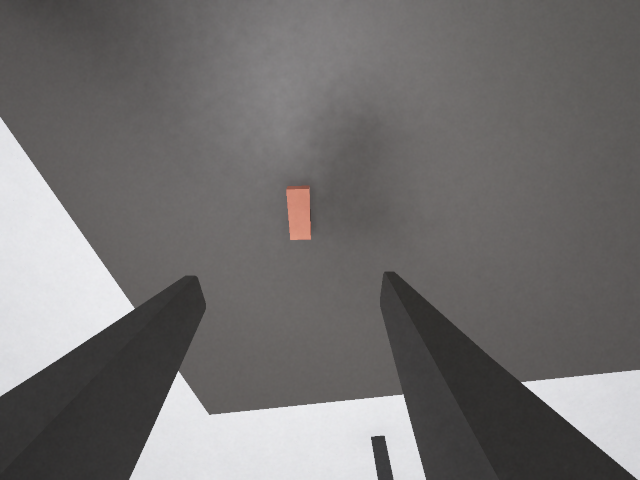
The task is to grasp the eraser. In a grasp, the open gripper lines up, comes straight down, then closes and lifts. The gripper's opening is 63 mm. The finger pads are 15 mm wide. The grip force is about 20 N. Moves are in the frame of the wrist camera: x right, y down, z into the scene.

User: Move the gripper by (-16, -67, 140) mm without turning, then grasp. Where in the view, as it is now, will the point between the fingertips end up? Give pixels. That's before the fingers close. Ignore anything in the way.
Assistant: (292, 186)

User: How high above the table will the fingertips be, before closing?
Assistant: 3 mm

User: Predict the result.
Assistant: It's held firmly, and lifts cleanly.
